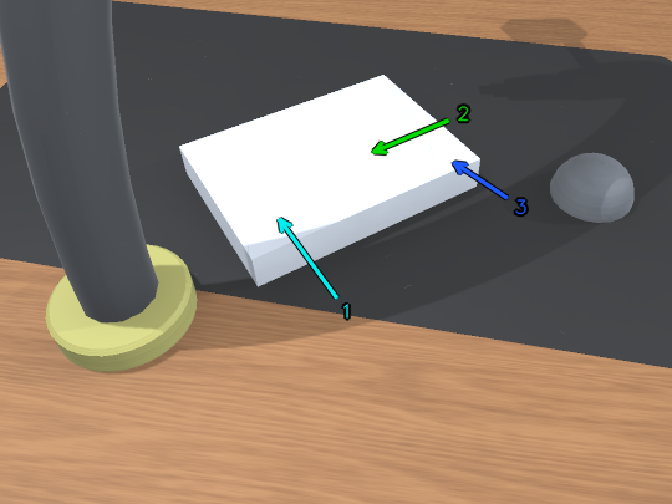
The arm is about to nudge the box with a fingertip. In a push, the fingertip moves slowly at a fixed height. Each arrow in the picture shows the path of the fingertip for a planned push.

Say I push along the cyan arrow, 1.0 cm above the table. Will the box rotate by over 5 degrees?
Yes

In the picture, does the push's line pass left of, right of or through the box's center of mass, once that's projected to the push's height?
Left of it

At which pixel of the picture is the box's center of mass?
[329, 166]

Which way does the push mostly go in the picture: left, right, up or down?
up

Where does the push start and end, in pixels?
From [336, 297] to [280, 220]
